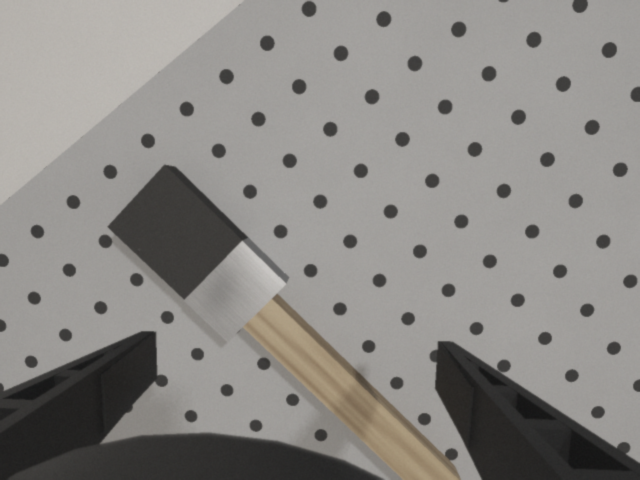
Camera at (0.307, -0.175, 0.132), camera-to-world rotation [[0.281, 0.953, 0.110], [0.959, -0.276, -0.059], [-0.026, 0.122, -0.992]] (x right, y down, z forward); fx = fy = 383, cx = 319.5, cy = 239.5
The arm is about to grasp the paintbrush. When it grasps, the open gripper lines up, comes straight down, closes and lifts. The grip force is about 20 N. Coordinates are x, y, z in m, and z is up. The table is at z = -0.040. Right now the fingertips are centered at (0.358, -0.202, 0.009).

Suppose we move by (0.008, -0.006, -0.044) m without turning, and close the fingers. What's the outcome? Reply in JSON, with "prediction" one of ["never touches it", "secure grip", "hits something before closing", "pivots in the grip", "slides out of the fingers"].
{"prediction": "secure grip"}

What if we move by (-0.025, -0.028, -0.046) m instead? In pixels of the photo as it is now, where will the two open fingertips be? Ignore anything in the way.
(126, 277) and (333, 283)

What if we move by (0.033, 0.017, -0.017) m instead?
(245, 403) and (489, 412)
